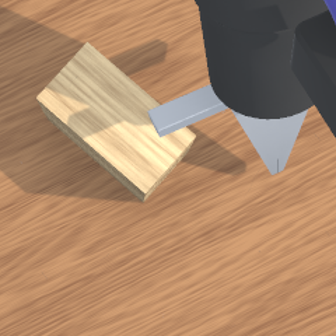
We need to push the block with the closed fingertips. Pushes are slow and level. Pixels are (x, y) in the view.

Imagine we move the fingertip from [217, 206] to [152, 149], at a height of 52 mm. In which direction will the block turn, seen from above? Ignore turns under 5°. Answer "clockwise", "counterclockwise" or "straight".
straight
